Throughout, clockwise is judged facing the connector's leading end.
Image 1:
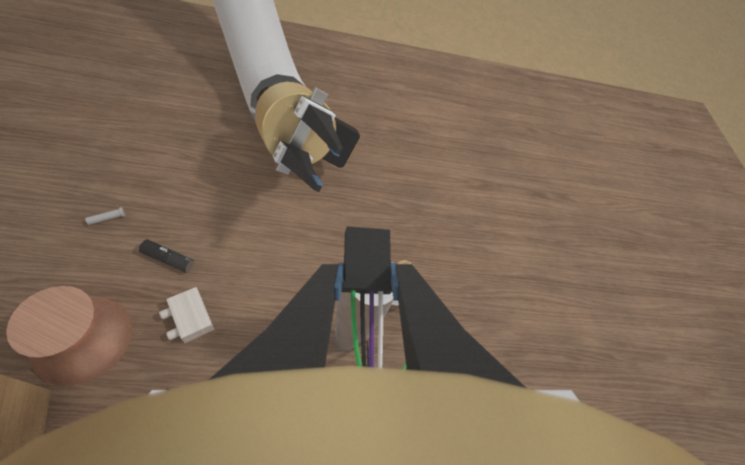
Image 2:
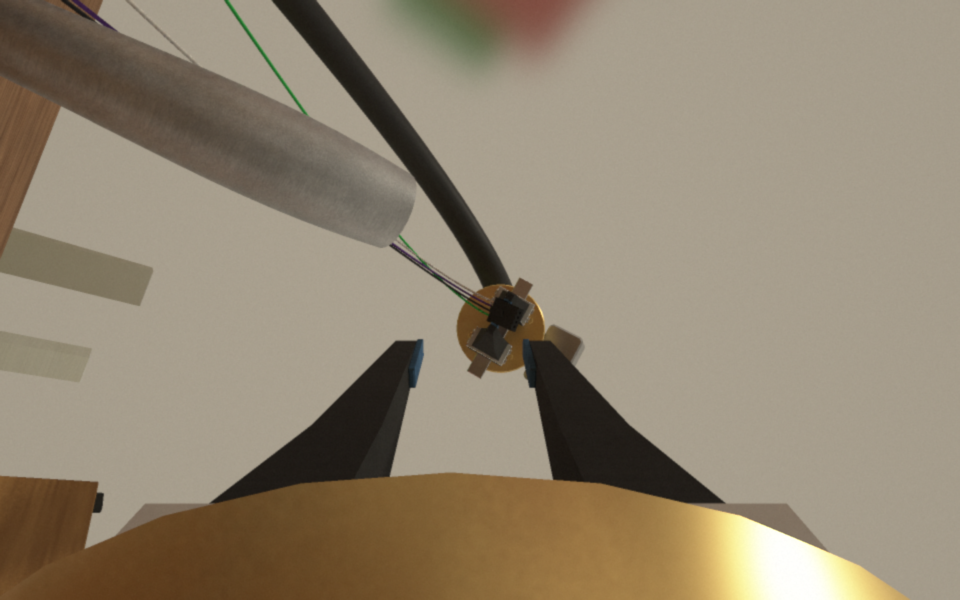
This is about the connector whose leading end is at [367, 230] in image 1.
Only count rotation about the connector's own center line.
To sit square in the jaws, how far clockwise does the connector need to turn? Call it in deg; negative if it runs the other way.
10.9
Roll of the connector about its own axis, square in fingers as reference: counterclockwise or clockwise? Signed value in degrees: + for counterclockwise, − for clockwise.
10.9
